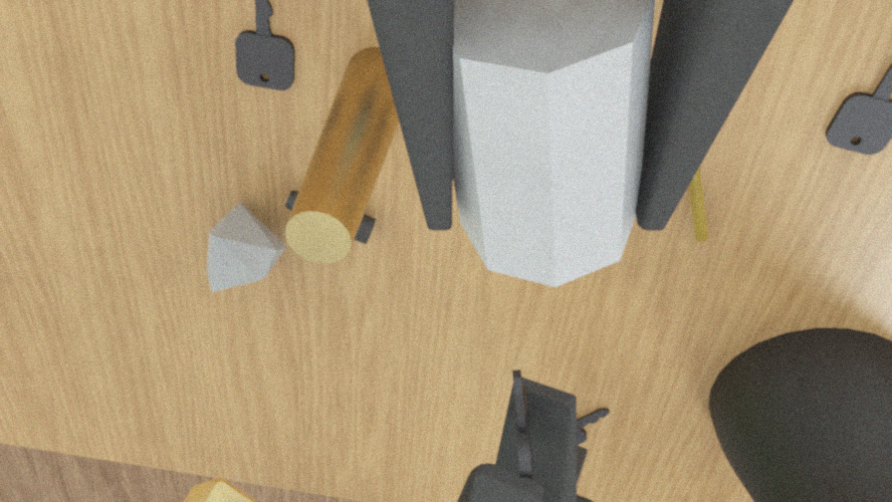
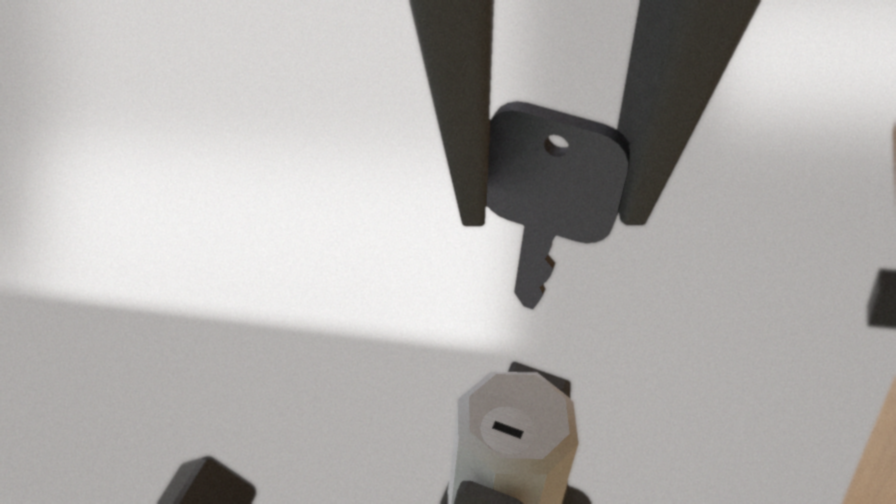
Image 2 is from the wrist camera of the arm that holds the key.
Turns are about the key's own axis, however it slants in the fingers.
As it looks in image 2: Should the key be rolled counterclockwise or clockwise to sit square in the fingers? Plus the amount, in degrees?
Counterclockwise, 22.1°
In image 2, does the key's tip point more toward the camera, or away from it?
Away
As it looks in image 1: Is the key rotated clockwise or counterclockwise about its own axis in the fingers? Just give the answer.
Counterclockwise
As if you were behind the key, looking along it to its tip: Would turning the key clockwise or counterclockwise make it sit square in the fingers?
Counterclockwise
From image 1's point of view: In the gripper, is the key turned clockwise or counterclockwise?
Counterclockwise
